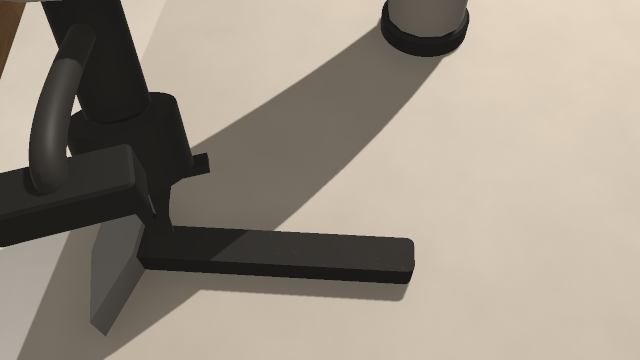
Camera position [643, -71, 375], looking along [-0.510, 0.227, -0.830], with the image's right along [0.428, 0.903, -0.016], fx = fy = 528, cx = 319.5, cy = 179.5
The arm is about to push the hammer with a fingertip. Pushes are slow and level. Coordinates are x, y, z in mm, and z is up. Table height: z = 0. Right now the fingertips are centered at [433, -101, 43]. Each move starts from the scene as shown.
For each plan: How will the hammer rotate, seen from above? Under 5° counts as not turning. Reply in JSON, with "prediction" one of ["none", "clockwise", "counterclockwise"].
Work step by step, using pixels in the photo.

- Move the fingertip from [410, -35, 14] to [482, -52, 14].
Center of mass: [141, 240]
Path: [242, 198] to [255, 281]
Looking along the push, its line passes 81 mm left of the center of mass.
Pushing on the left turns it clockwise.
Answer: {"prediction": "clockwise"}

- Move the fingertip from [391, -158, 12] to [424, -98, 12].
Center of mass: [141, 240]
Path: [86, 239] to [173, 244]
Looking along the push, its line passes 1 mm right of the center of mass.
That leaves almost no lever to turn it.
Answer: {"prediction": "none"}

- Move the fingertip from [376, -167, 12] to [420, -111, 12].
Center of mass: [141, 240]
Path: [71, 228] to [156, 246]
Looking along the push, its line passes 1 mm right of the center of mass.
That leaves almost no lever to turn it.
Answer: {"prediction": "none"}
